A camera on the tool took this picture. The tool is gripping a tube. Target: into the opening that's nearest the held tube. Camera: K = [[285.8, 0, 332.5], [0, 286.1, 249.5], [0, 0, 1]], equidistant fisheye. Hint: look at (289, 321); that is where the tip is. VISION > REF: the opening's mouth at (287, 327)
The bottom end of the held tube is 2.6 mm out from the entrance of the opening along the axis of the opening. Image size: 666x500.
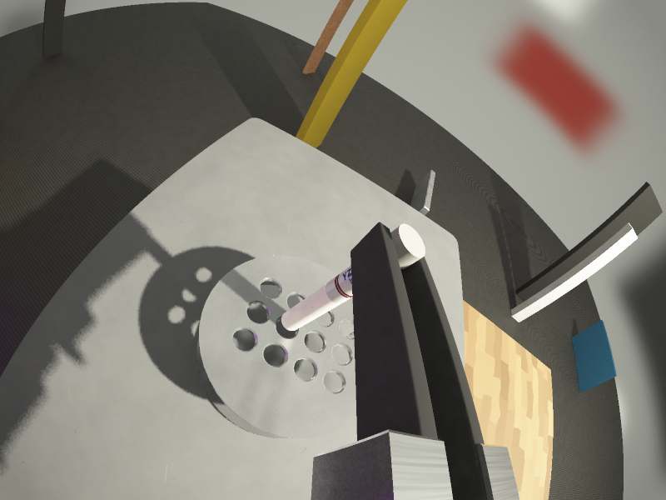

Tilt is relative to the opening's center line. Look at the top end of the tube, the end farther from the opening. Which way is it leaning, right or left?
Right

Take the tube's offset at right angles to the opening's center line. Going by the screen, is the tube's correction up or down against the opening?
The correction is down on the screen.

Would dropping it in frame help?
Yes

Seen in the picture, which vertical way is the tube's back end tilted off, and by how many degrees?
Down, 3°

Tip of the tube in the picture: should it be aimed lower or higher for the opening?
lower
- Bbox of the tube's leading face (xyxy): [281, 313, 297, 330]
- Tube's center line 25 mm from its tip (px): (308, 309)
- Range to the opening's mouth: 19.7 cm
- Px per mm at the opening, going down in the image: 1.3
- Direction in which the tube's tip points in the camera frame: [-0.58, 0.48, 0.66]
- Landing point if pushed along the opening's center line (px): (288, 323)
